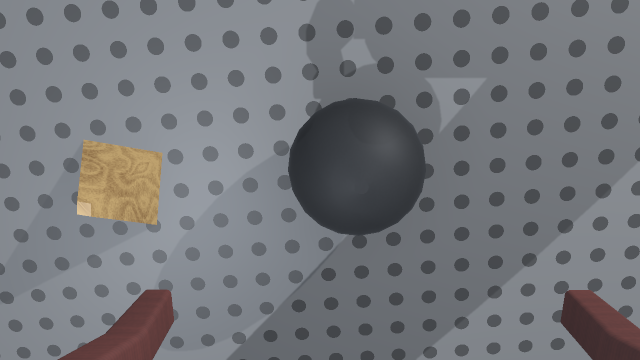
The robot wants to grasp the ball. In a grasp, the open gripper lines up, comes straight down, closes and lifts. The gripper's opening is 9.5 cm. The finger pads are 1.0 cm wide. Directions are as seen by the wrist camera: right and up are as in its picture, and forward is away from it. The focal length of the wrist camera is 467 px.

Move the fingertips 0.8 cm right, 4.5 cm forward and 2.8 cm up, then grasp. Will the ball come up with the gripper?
No.

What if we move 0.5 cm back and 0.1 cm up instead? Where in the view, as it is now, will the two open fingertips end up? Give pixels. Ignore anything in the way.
(166, 309) and (573, 309)

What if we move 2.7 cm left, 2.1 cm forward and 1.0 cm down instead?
(102, 321) and (429, 322)

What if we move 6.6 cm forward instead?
(226, 260) and (473, 260)

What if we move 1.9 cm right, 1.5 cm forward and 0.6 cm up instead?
(258, 272) and (602, 272)
